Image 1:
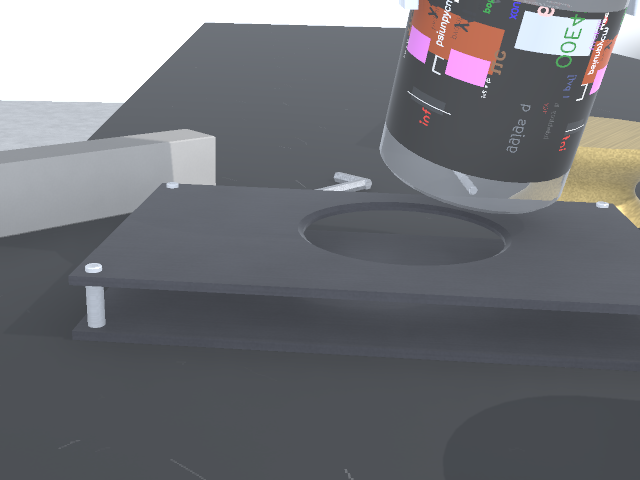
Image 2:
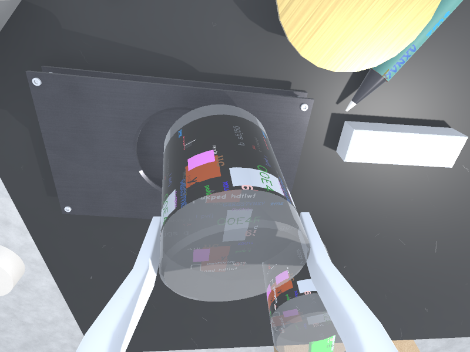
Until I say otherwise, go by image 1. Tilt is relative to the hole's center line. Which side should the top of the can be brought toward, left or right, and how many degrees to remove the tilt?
Left, 10°
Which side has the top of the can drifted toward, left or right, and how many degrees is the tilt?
Right, 10°
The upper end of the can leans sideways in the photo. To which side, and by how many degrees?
Right, 10°
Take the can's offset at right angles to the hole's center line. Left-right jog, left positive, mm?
21.0 mm
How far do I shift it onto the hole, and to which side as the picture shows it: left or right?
21.0 mm to the left
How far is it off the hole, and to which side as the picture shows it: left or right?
21.0 mm to the right
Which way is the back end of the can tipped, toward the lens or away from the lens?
Toward the lens
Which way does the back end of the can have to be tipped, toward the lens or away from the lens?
Away from the lens
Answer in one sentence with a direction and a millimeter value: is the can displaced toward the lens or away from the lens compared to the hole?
It is displaced 19.1 mm away from the lens.
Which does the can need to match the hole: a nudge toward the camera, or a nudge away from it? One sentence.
It needs a nudge toward the camera.
